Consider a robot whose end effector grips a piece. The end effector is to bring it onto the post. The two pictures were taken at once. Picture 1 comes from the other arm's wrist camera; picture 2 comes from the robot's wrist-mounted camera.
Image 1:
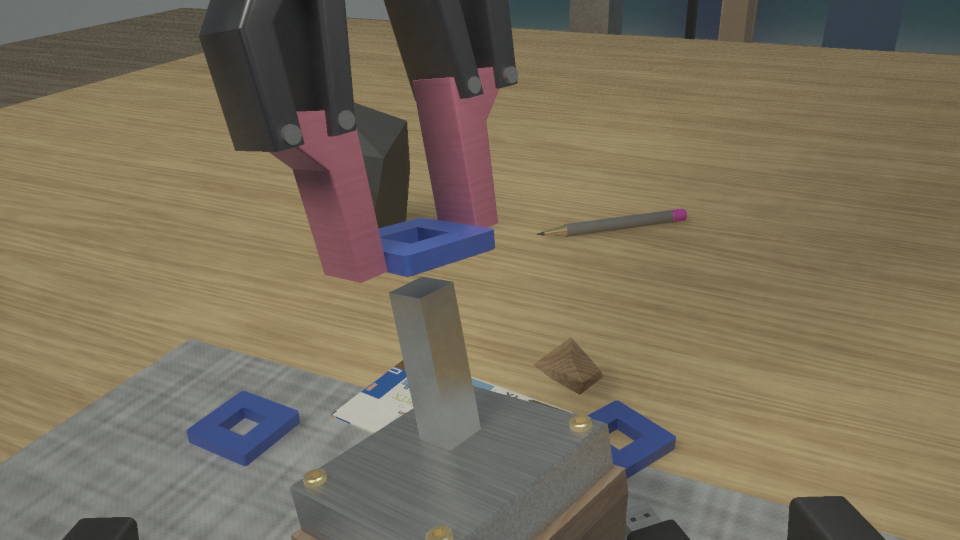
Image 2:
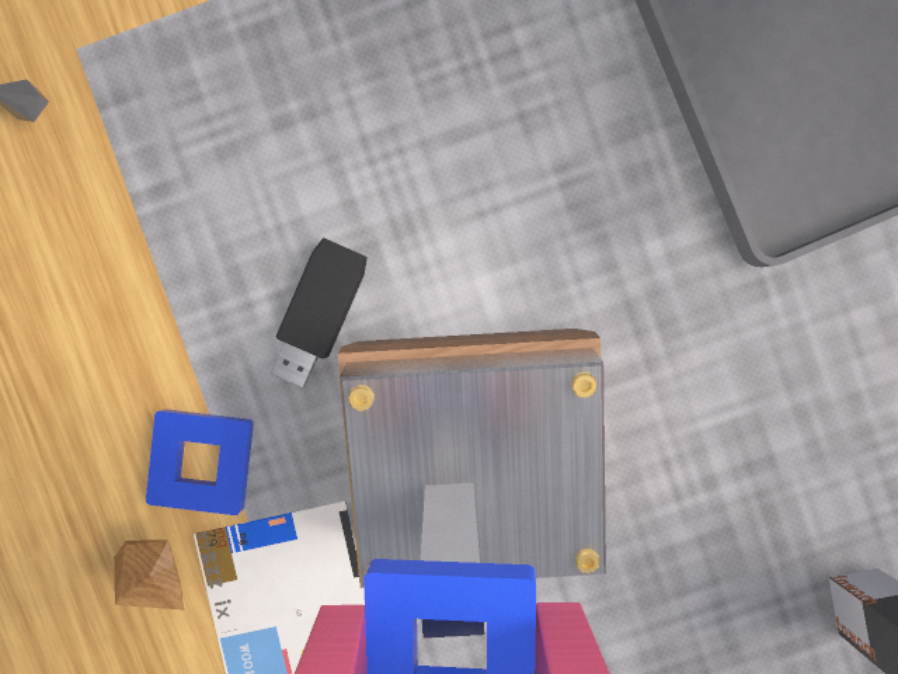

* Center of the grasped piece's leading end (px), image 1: (415, 254)
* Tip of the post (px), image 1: (420, 287)
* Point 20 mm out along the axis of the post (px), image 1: (407, 219)
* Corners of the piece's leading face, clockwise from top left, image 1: (334, 260), (422, 235), (497, 248), (407, 277)
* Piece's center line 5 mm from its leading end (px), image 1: (414, 237)
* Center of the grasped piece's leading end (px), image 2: (452, 635)
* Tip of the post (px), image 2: (451, 609)
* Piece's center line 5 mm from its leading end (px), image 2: (450, 651)
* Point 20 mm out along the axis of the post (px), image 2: (452, 673)
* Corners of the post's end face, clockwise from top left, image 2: (418, 583), (481, 579), (484, 634), (423, 638)
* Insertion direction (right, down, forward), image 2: [0.00, -0.23, 0.97]
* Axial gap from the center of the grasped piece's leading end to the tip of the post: 9.9 mm
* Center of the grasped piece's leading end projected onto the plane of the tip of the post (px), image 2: (451, 606)
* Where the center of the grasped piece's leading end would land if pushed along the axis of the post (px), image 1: (422, 287)

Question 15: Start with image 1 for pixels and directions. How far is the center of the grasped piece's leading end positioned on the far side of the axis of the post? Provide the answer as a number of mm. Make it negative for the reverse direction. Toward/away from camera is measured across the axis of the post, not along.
-0.6

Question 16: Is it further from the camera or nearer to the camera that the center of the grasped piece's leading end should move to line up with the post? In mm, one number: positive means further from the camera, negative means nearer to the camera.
+0.6

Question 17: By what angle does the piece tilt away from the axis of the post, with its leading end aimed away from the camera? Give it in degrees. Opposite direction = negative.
-2

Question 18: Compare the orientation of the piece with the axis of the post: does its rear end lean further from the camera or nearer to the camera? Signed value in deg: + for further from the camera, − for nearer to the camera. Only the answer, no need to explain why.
+2

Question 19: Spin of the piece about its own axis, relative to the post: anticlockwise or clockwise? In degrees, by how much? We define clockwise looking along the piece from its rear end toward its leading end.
Clockwise, 3°

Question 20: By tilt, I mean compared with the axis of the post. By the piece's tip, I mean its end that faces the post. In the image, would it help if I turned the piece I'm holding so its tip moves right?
Yes

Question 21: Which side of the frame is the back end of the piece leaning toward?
Right

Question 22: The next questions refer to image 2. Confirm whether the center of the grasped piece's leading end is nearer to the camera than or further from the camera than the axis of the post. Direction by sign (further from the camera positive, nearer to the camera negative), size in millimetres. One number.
-0.7

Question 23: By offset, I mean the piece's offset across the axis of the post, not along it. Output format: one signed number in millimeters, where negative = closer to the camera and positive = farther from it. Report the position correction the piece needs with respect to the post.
0.7
